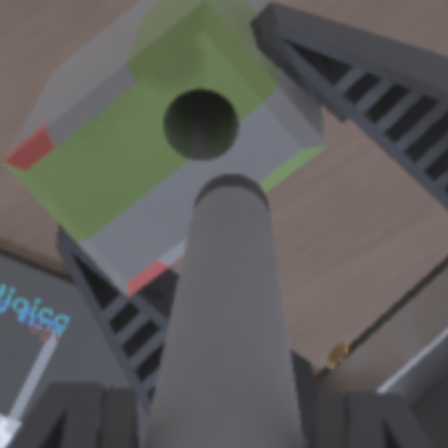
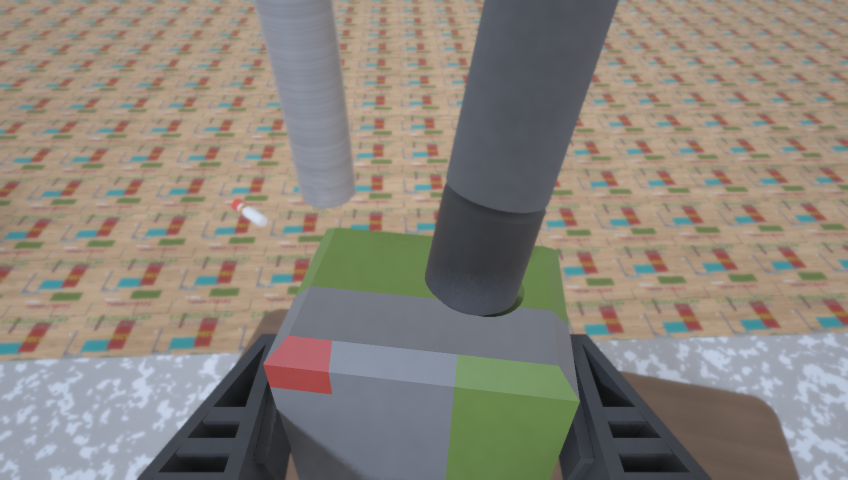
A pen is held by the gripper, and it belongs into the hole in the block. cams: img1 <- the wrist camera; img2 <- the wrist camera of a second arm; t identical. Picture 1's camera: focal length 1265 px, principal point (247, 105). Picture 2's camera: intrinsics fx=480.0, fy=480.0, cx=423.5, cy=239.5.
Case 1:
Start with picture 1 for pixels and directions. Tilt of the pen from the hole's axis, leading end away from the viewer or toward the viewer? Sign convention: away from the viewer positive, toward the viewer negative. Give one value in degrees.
+12.1
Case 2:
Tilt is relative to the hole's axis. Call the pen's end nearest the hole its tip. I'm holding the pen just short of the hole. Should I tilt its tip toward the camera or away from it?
Toward the camera.
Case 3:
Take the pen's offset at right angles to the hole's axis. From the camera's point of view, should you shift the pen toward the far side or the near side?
The near side
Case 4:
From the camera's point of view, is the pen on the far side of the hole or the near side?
The far side
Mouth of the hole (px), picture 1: (201, 125)
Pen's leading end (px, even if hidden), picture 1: (231, 209)
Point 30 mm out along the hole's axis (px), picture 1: (190, 216)
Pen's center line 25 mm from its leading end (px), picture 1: (230, 251)
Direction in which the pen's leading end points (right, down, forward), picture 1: [-0.01, -0.09, 1.00]
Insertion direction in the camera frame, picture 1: [0.00, -0.29, 0.96]
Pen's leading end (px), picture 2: (468, 291)
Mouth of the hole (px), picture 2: (485, 287)
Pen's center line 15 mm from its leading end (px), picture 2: (508, 147)
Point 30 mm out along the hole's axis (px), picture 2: (520, 27)
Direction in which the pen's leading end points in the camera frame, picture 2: [-0.18, 0.85, 0.50]
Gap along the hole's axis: 8 mm
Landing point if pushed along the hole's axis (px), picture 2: (463, 342)
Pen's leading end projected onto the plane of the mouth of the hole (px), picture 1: (232, 186)
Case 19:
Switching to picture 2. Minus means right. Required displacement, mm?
-2 mm
